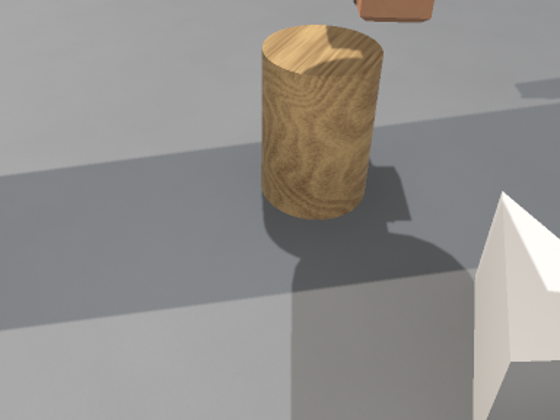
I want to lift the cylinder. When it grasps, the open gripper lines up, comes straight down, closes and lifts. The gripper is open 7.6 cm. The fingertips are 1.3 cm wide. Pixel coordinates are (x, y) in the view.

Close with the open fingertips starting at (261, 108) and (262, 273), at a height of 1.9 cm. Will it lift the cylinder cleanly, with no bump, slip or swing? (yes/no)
no
